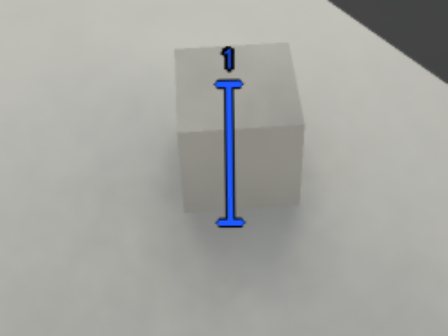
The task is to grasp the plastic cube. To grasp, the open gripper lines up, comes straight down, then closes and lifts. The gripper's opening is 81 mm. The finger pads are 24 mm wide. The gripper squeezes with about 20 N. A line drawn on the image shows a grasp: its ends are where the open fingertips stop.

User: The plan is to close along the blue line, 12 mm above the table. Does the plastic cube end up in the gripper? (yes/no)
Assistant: yes
